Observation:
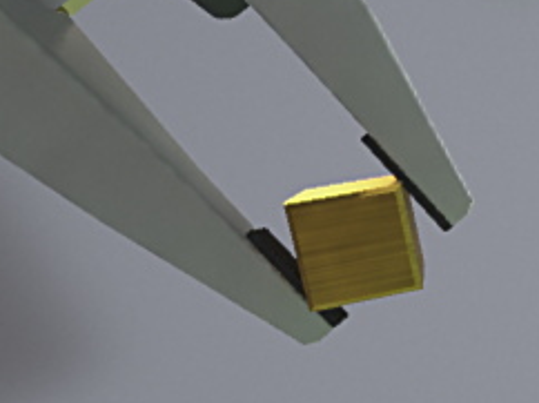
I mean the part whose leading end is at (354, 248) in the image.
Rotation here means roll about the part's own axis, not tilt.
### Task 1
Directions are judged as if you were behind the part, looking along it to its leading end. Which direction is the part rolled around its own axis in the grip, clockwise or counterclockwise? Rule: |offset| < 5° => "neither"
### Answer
Counterclockwise

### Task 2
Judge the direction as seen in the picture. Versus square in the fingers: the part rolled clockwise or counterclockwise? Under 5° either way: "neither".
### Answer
Clockwise
